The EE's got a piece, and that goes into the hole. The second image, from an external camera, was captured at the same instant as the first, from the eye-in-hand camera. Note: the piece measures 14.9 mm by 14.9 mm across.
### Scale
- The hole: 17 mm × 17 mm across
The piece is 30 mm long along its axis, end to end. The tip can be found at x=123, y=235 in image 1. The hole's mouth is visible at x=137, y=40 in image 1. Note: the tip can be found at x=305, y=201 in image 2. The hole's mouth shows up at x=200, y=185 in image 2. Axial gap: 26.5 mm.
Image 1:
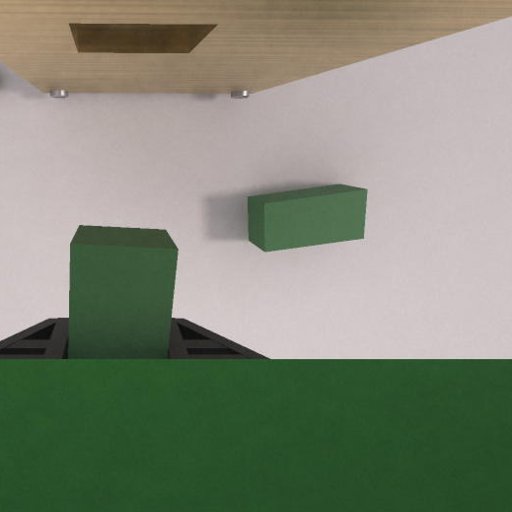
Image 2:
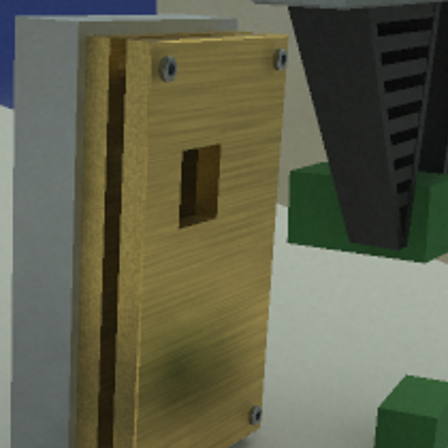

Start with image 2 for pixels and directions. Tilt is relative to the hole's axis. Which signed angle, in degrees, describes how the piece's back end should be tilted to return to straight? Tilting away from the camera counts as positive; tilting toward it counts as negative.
+3°
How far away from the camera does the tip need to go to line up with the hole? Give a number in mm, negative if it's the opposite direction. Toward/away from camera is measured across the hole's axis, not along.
1.8
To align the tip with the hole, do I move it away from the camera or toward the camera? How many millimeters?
Away, 1.8 mm
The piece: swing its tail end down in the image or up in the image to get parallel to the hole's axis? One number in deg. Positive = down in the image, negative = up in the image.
1
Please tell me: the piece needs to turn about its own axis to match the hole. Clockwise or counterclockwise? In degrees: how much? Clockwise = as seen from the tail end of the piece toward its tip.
Clockwise, 2°
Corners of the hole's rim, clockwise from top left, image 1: x=68, y=23, x=217, y=24, x=188, y=53, x=77, y=52
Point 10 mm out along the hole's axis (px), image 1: x=136, y=121
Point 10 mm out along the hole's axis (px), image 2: x=240, y=191
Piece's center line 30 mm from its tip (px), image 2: x=441, y=218
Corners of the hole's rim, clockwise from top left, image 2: x=182, y=150, x=221, y=143, x=216, y=218, x=178, y=229
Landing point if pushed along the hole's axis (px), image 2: x=196, y=185
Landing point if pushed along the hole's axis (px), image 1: x=124, y=40
